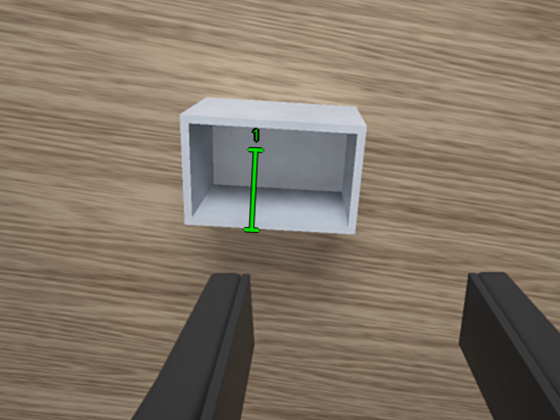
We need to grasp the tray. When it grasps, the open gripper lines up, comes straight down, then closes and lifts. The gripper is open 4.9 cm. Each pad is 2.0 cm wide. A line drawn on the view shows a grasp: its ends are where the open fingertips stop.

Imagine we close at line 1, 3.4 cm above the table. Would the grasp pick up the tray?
Yes
